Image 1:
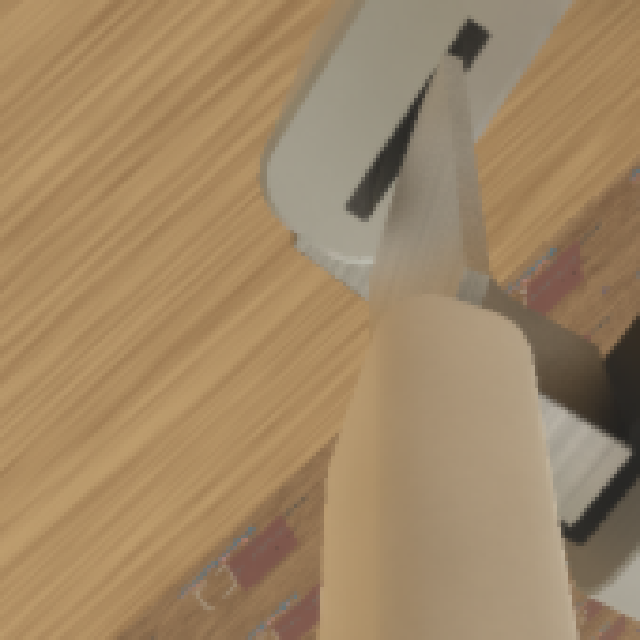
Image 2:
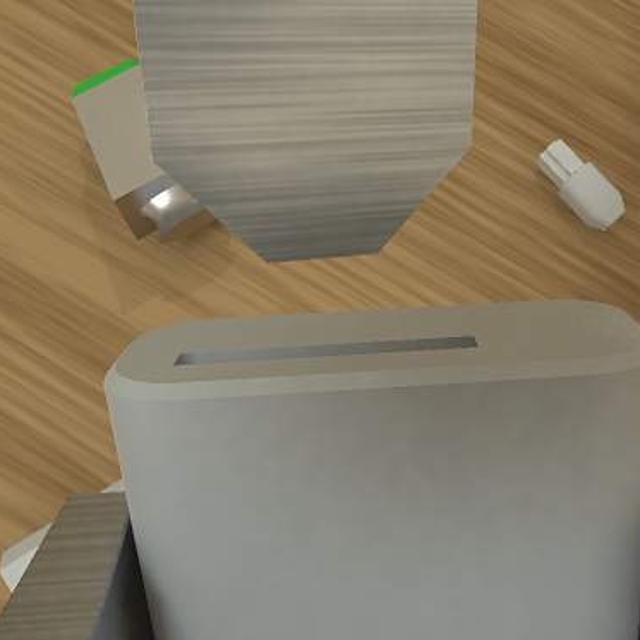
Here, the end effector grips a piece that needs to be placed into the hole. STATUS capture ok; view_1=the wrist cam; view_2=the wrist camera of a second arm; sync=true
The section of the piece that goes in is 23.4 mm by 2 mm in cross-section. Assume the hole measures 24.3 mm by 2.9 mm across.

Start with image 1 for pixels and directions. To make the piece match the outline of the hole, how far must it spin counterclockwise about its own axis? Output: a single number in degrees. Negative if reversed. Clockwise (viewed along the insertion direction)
-15

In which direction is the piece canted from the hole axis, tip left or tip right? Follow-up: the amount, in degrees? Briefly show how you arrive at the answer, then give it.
Tip at (413, 146)
50 mm back along its center line: (423, 339)
If it were straight, that would be at (368, 340)
The difference has a component of 53.1 px right
At about 12.35 px/mm, that's 53.1 / 12.35 = 4.3 mm
Its back end leans asin(4.3 / 50) = 5° that way, so its tip points left
So: 5° left

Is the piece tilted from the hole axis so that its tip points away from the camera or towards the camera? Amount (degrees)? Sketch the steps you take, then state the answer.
Tip at (413, 146)
50 mm back along its center line: (423, 339)
If it were straight, that would be at (368, 340)
The difference has a component of 13.8 px towards the camera
At about 11.53 px/mm, that's 13.8 / 11.53 = 1.2 mm
Its back end leans asin(1.2 / 50) = 1° that way, so its tip points away from the camera
So: 1° away
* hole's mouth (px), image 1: (415, 123)
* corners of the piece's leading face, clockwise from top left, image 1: (422, 103), (431, 107), (404, 187), (395, 184)
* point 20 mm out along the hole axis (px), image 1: (400, 186)
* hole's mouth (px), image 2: (327, 350)
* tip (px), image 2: (321, 256)
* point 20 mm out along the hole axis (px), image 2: (304, 88)
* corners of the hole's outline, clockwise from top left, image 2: (180, 353), (474, 335), (478, 347), (173, 365)
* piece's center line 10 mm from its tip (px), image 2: (316, 122)
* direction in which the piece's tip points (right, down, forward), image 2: [-0.02, 0.89, 0.46]
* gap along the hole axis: 7.8 mm
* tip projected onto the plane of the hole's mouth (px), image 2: (330, 351)
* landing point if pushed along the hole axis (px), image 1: (418, 123)

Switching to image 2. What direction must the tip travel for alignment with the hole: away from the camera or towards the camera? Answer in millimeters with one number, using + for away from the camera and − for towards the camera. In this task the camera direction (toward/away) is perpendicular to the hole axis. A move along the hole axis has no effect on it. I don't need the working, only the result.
0.3

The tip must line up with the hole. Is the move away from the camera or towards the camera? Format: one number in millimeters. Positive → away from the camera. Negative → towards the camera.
0.3
